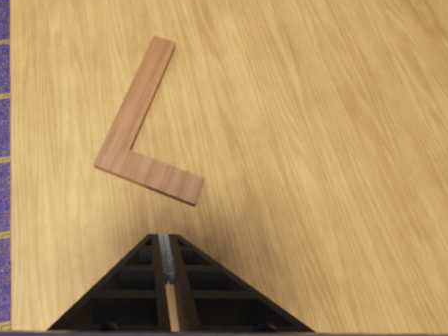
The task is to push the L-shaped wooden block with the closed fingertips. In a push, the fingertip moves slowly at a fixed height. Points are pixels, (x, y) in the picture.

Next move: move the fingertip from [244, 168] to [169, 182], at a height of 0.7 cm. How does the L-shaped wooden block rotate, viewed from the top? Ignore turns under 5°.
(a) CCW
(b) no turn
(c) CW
c
